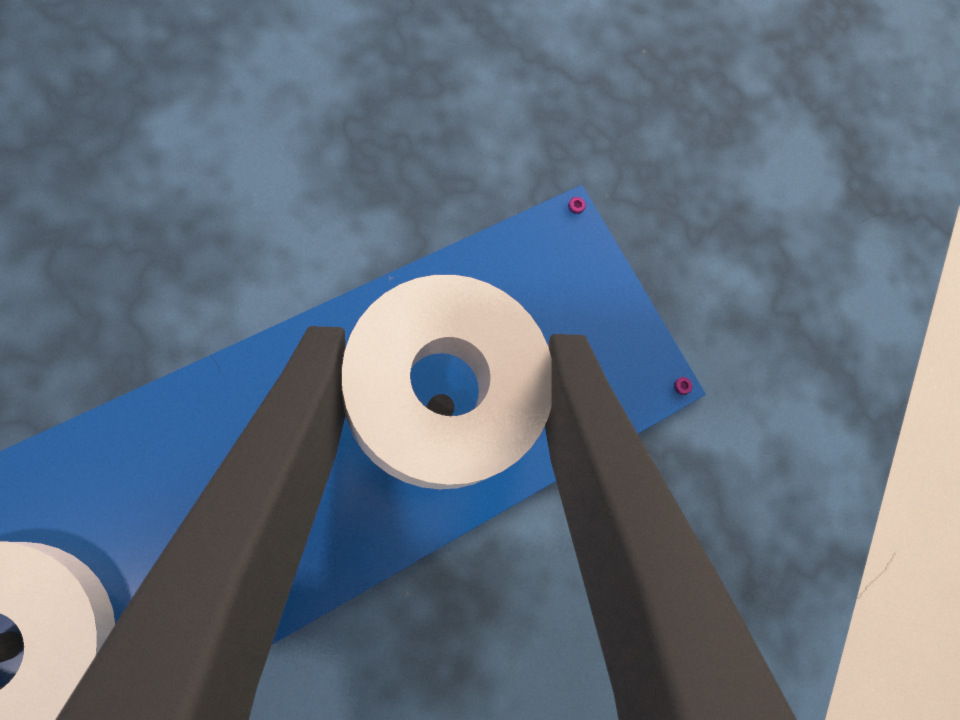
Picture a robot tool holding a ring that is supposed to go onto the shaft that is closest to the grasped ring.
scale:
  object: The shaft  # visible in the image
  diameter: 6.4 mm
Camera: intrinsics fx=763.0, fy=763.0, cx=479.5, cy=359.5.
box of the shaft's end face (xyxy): [428, 394, 454, 420]
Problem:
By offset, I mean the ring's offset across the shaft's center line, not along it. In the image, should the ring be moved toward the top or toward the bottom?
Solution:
Bottom
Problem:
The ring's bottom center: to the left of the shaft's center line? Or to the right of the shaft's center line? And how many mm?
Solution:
0.1 mm right
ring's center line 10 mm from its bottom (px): [447, 380]
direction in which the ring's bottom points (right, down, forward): [-0.17, 0.23, 0.96]
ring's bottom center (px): [441, 389]
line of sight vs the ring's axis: 13°
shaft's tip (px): [441, 407]
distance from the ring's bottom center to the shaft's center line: 4.2 mm
